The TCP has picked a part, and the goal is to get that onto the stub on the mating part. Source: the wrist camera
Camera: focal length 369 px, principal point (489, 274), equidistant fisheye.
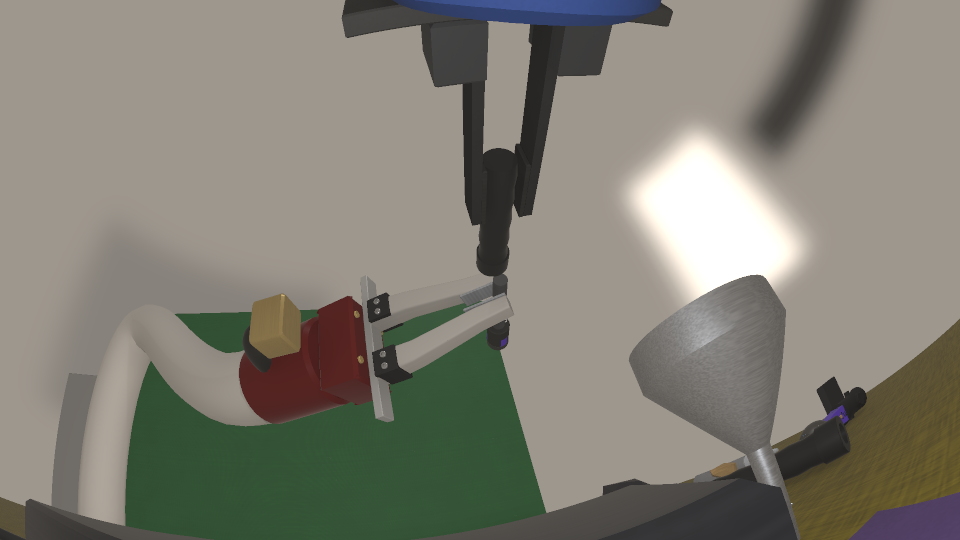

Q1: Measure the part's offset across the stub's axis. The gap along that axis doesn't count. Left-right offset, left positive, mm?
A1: 4.8 mm

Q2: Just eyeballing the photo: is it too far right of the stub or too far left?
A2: It's too far left.

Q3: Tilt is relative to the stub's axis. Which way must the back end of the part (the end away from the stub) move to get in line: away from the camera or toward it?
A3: Away from the camera

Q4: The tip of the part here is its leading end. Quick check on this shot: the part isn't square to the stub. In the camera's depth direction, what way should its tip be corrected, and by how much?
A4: Toward the camera, 6°

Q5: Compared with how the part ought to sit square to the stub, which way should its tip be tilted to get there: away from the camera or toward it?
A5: Toward it

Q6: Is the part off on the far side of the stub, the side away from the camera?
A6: No

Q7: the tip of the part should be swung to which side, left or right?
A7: right
